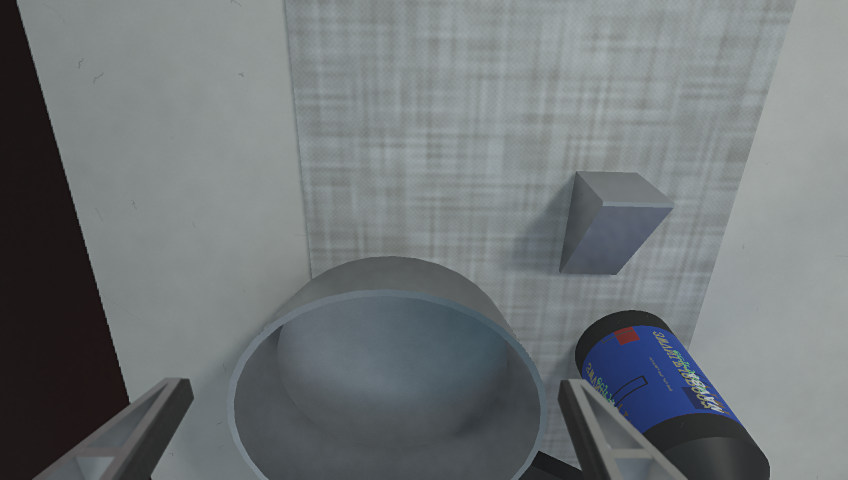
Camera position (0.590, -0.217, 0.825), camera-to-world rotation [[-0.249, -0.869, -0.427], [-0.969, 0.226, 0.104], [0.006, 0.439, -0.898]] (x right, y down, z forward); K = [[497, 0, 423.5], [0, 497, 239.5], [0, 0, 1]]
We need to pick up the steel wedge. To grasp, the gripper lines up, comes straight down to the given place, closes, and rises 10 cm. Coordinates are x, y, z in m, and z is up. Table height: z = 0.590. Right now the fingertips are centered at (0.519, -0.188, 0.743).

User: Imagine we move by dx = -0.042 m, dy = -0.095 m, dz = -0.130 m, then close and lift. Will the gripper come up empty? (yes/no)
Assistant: no

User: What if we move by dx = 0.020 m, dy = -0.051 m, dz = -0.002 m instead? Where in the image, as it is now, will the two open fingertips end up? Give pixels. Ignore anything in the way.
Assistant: (397, 248) and (807, 251)

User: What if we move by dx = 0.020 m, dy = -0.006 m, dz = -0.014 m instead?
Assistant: (202, 270) and (558, 272)

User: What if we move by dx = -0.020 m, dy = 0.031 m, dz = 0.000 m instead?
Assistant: (111, 476) and (441, 476)

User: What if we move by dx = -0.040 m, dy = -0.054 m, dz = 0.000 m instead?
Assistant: (475, 467) and (804, 467)

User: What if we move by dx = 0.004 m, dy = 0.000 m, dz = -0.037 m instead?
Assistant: (240, 282) and (523, 283)

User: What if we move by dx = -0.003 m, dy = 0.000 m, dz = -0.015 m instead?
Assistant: (224, 352) and (544, 354)
